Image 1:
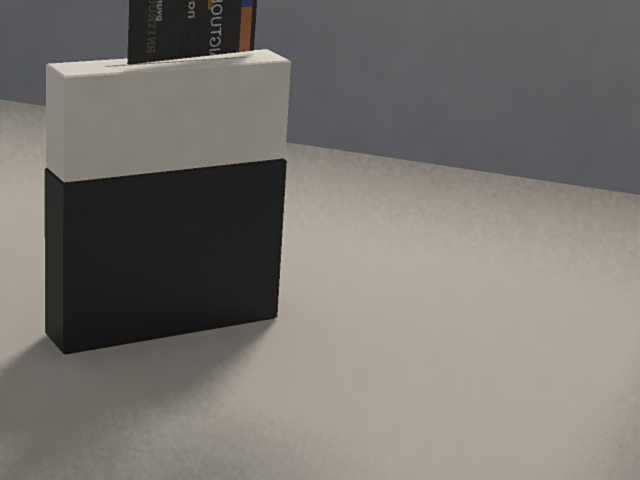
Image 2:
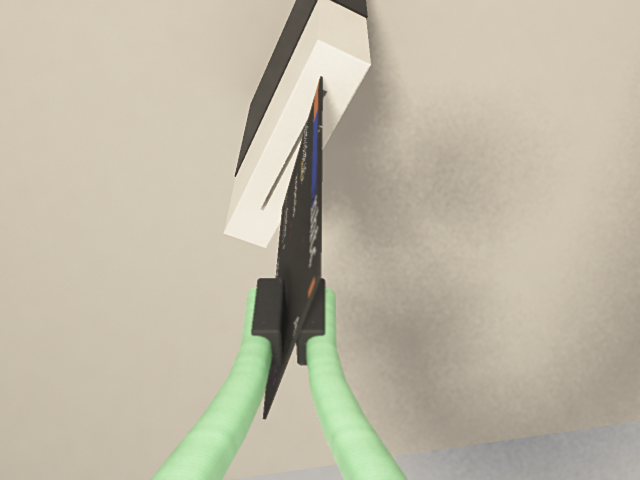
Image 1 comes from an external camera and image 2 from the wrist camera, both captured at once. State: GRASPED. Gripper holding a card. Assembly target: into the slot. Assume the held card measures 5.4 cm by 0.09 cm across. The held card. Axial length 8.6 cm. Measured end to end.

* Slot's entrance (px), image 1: (177, 61)
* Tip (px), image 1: (192, 57)
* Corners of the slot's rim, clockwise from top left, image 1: (106, 65), (242, 56), (244, 57), (108, 66)
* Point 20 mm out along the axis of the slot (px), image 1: (178, 5)
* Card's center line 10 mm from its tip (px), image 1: (194, 29)
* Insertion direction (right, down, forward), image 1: [-0.07, 0.93, 0.36]
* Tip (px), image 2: (300, 148)
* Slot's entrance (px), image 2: (290, 155)
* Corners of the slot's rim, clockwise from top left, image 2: (321, 92), (325, 94), (264, 209), (261, 208)
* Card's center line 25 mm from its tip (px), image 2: (297, 193)
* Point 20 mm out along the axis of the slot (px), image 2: (287, 191)
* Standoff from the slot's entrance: 1 mm
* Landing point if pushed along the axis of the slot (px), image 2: (300, 145)
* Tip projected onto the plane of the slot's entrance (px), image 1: (192, 61)

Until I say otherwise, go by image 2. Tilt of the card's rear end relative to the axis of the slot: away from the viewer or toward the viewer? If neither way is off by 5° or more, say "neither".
neither

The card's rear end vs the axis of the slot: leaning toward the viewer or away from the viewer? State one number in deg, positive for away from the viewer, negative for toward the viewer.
-0.5

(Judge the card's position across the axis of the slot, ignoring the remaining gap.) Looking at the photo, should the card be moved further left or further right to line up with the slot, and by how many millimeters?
Further left, 3 mm

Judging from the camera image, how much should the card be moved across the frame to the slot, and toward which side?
3 mm toward the left

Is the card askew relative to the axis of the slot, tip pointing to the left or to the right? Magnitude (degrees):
0.6° left

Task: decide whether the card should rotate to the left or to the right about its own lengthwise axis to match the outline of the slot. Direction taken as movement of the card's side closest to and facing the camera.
Right

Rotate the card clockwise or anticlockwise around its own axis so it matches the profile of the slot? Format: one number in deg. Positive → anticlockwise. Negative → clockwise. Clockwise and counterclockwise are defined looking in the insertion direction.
-10.3

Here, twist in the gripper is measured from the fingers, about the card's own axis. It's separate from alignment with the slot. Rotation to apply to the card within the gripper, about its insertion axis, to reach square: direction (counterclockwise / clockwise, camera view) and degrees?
counterclockwise, 15.5°

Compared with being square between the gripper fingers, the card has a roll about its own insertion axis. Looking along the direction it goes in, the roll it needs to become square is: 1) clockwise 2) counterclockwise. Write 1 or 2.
2

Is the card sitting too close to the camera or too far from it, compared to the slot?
Too close

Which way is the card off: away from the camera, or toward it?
toward

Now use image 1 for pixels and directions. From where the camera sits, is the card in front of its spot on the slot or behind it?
behind

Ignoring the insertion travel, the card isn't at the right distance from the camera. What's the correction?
Bring it closer to the camera.
